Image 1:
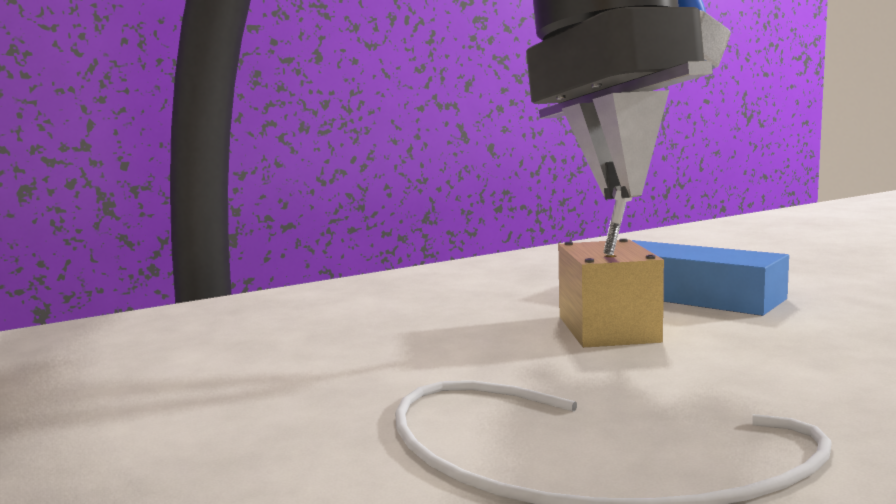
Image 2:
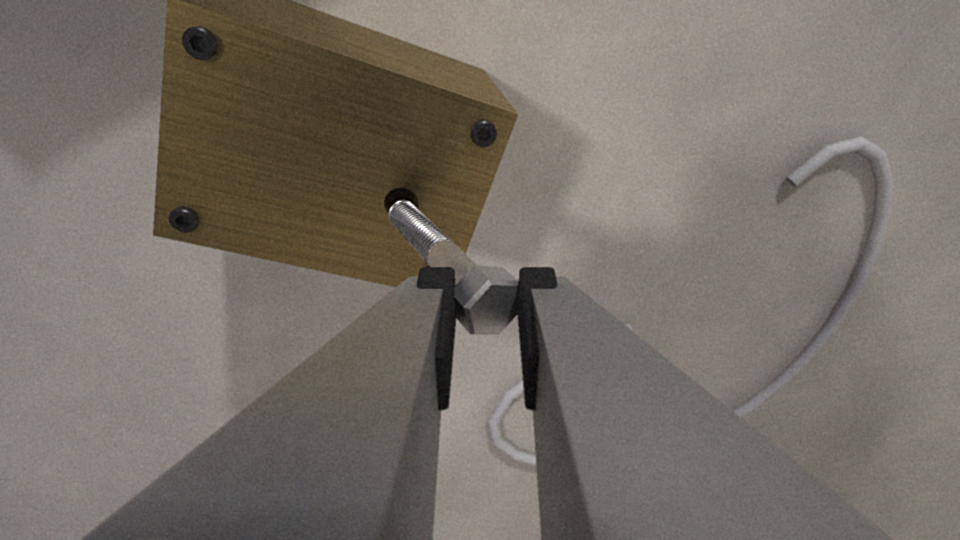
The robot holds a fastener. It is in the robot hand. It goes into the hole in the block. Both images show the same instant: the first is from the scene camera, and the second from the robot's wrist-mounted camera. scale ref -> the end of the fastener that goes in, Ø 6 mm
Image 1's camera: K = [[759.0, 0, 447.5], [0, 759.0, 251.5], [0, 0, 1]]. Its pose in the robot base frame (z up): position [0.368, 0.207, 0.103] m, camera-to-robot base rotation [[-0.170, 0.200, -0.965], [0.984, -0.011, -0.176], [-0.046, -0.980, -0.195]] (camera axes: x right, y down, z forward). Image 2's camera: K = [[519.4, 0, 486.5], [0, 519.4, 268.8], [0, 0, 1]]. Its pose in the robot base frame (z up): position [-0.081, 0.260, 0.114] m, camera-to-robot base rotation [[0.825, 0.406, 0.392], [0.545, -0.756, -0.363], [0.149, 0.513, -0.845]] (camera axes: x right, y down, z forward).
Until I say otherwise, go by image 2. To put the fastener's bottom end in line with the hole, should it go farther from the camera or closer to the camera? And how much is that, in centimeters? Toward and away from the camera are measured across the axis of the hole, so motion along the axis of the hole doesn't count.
closer, 0.1 cm
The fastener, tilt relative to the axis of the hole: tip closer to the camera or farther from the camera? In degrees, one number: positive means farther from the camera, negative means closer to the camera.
2
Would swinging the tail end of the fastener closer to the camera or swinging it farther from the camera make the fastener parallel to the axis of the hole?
farther
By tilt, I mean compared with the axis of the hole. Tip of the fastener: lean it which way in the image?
Right
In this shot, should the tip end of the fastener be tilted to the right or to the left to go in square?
It should be tilted to the right.
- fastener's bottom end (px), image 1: (608, 253)
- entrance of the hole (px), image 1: (610, 256)
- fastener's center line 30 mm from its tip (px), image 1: (620, 205)
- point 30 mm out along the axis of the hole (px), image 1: (610, 203)
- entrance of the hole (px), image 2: (401, 203)
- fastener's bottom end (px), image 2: (401, 213)
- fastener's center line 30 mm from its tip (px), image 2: (467, 280)
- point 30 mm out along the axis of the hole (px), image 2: (403, 280)
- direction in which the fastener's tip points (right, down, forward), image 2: [-0.48, -0.44, 0.76]
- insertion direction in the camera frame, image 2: [-0.15, -0.51, 0.85]
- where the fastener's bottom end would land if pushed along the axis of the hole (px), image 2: (401, 209)
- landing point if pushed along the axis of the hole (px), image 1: (608, 256)
